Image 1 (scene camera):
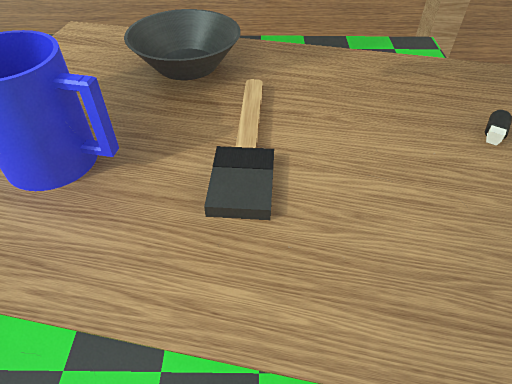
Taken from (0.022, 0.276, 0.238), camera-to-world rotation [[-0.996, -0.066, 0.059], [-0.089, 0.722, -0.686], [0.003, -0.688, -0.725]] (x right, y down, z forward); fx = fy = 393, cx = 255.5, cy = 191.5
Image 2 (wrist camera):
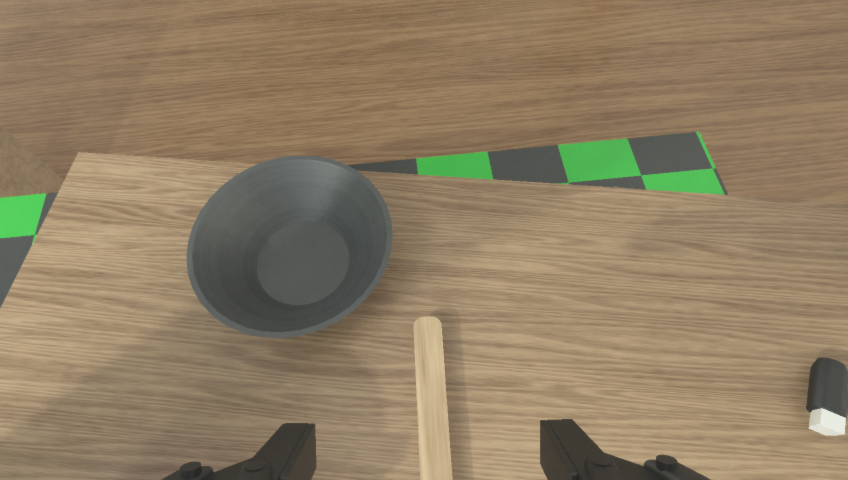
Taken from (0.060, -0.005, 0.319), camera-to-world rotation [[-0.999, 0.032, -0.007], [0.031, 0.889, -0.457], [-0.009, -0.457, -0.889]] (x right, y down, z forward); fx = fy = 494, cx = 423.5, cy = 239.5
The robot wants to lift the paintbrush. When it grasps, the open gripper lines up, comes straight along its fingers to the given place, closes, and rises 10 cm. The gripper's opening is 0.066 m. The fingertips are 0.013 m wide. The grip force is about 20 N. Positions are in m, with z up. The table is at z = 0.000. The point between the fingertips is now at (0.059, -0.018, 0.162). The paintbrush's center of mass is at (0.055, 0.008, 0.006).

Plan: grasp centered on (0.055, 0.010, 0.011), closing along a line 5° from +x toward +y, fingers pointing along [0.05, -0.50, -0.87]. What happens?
It's held firmly, and lifts cleanly.
